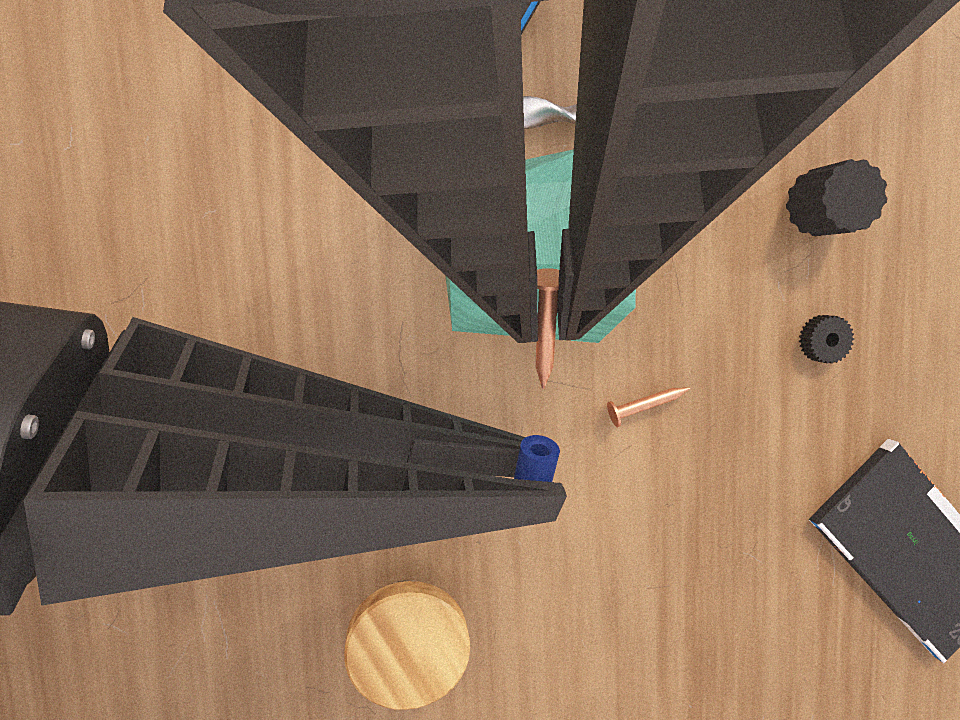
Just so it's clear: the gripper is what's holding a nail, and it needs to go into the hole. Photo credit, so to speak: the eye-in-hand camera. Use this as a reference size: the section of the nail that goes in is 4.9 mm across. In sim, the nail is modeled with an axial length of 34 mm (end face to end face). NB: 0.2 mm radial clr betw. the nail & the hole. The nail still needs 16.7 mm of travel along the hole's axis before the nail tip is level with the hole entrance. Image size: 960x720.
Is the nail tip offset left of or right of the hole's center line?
left
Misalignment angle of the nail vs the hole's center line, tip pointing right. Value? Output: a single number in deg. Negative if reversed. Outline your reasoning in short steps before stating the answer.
Tip at (543, 388)
30 mm back along its center line: (548, 290)
If it were straight, that would be at (564, 291)
The difference has a component of 15.5 px left
At about 3.99 px/mm, that's 15.5 / 3.99 = 3.9 mm
Its rear end leans asin(3.9 / 30) = 7° that way, so its tip points right
Answer: 7
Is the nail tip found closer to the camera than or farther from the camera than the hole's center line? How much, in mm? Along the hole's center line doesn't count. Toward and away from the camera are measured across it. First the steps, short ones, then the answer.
Tip at (543, 388), hole at (540, 447)
Gap along the axis ≈ 16.7 mm
Pushed straight in, it lands at (532, 434)
Its miss has a component of 11.4 px farther from the camera
Scale that way ≈ 2.19 px/mm
Offset = 11.4 / 2.19 = 5.2 mm
Answer: farther, 5.2 mm
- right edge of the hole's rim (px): (549, 450)
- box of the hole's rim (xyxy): [531, 441, 549, 454]
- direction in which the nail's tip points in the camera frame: [0.01, 0.84, 0.54]
